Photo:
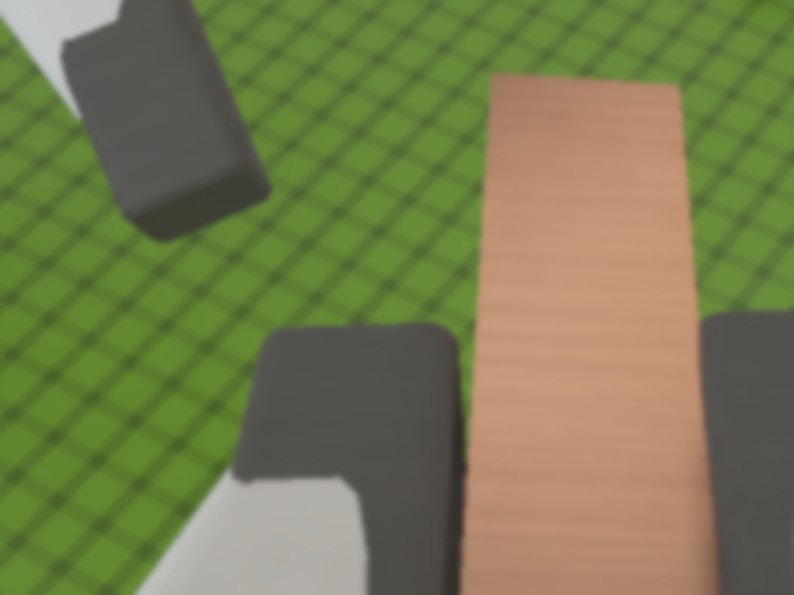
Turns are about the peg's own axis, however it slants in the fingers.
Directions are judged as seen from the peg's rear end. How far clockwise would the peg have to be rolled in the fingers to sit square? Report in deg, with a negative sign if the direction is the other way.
-5.8

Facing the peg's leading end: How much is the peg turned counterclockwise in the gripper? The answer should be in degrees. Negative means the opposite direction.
5.8

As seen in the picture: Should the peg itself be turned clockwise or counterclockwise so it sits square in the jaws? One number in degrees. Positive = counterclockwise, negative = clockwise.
5.8

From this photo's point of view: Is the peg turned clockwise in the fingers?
Yes
